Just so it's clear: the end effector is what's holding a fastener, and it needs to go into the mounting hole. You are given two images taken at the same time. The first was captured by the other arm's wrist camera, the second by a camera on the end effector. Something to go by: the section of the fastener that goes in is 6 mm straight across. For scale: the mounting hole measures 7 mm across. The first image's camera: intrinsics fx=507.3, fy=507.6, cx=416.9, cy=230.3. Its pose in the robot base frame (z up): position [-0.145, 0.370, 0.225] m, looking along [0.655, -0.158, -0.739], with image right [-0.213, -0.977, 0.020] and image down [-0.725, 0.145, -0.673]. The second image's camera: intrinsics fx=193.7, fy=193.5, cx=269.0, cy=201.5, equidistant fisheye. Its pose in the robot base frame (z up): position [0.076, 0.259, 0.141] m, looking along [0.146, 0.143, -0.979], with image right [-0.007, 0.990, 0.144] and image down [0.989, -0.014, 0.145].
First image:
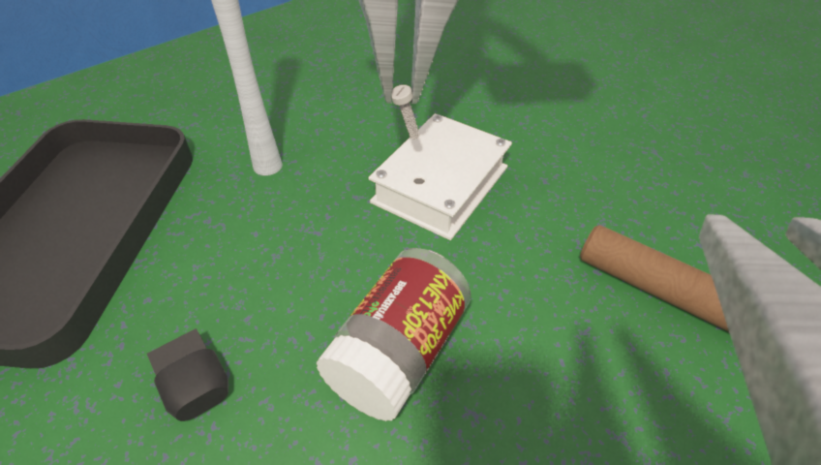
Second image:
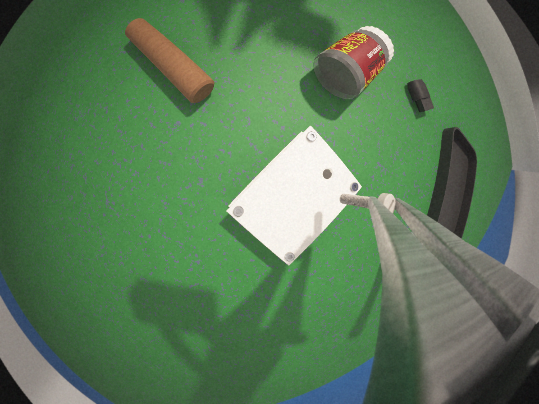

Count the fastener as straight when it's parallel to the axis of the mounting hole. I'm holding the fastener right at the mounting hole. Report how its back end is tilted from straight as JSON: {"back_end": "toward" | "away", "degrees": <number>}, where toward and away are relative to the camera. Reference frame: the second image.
{"back_end": "away", "degrees": 15.4}
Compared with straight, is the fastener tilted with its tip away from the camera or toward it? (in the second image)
It's tilted with its tip toward the camera.
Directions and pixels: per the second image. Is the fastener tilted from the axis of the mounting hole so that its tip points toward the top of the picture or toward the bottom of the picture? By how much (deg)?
Down, 2.6°
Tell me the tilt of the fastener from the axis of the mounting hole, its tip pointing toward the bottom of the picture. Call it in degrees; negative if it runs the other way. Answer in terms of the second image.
2.6
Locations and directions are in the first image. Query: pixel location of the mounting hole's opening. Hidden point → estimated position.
[419, 179]
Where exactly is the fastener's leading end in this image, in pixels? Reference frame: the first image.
[415, 136]
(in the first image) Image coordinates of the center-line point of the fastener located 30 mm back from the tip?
[401, 94]
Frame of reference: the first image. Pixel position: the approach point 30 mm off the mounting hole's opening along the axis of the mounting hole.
[420, 139]
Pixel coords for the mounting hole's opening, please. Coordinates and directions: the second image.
[327, 174]
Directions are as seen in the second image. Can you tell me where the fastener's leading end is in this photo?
[342, 198]
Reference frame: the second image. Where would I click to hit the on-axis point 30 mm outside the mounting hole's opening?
[351, 175]
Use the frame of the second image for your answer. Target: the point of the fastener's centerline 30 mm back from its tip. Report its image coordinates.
[386, 205]
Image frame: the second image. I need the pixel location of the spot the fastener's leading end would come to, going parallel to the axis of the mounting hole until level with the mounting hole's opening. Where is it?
[327, 194]
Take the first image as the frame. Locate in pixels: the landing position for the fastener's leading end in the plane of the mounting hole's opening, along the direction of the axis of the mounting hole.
[414, 164]
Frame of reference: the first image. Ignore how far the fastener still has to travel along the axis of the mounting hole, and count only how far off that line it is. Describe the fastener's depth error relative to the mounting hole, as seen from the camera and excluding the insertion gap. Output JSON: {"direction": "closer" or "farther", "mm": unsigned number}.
{"direction": "farther", "mm": 13}
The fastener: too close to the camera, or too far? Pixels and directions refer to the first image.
Too far
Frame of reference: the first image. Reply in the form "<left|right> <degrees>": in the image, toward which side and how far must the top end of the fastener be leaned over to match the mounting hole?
right 14.9
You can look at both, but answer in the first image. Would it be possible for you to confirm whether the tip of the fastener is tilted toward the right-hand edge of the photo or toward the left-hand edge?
It is tilted toward the right-hand edge.
